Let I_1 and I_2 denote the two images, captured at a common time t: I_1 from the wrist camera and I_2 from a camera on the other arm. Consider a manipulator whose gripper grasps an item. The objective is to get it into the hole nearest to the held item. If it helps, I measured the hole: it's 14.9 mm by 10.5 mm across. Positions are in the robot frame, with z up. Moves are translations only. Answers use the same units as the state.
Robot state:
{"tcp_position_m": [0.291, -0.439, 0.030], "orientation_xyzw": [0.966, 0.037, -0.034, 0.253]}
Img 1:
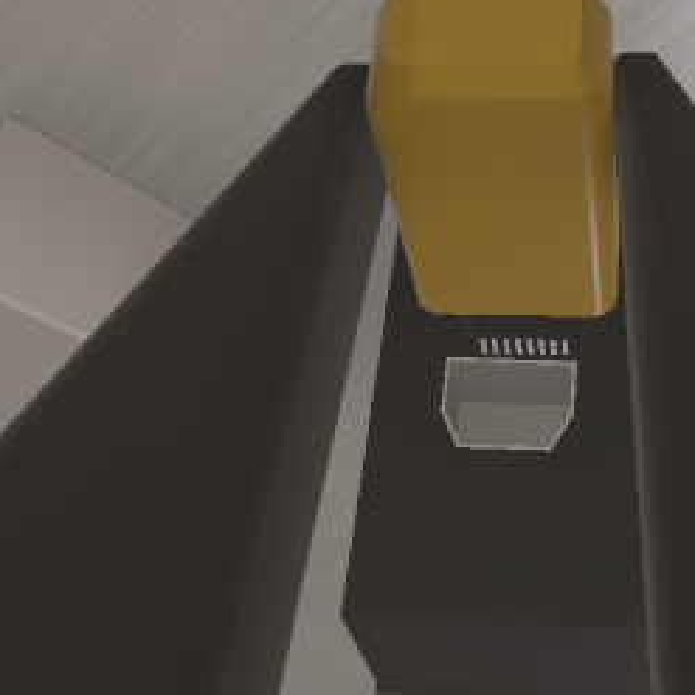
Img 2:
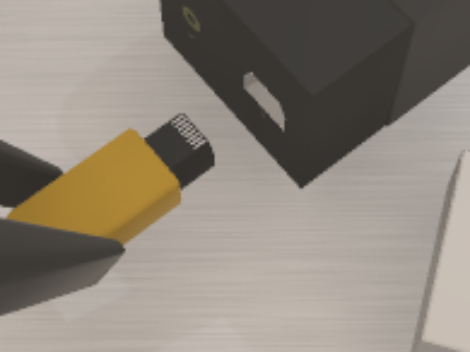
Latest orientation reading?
[0.966, 0.037, -0.034, 0.253]
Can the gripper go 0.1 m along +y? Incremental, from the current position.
[0.000, 0.100, 0.000]
